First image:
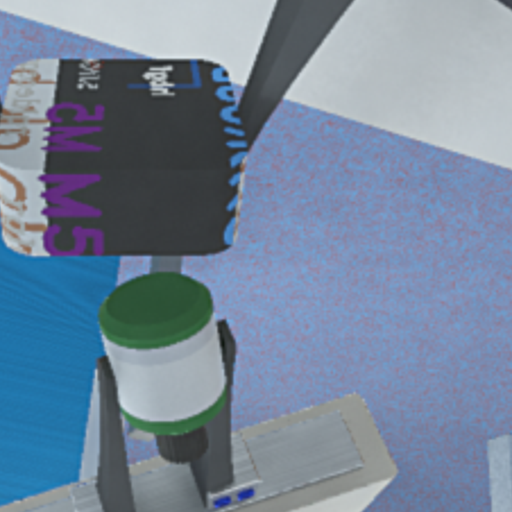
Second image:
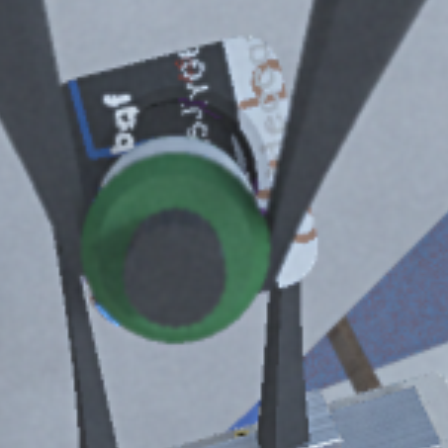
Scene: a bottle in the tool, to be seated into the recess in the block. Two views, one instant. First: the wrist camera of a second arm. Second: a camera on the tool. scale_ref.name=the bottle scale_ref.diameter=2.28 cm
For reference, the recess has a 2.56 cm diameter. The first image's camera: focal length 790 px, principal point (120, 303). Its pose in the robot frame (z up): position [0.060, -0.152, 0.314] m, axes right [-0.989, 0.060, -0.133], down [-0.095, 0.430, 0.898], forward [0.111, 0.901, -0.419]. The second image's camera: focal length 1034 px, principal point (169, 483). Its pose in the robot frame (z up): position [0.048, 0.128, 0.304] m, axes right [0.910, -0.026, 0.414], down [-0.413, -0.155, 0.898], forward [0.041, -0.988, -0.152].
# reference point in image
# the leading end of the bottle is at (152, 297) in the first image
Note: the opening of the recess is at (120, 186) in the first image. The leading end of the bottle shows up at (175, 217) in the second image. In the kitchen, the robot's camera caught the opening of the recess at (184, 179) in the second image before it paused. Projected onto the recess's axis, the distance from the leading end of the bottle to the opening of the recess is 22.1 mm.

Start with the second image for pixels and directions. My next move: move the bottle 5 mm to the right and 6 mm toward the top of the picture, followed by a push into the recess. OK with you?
Not yet. Tilt the bottle's rear end 9° to the right and 10° toward the top of the picture, pivoting on its leading end. Then make that move, and slide it straight in.
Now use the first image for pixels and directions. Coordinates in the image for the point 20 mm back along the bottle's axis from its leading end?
(169, 376)
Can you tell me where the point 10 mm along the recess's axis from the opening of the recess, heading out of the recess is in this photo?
(120, 231)
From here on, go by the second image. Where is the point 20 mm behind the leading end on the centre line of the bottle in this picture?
(175, 243)
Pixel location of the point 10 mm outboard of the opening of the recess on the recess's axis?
(194, 176)
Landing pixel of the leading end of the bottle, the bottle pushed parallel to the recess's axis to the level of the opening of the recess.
(155, 220)
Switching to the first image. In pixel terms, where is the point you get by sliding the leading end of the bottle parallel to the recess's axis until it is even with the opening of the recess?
(156, 201)
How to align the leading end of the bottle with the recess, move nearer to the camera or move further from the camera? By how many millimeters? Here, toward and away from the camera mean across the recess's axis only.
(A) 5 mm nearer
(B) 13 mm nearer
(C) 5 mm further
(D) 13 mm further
C
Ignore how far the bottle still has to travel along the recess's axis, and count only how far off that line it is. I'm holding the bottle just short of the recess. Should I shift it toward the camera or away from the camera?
I should shift it away from the camera.
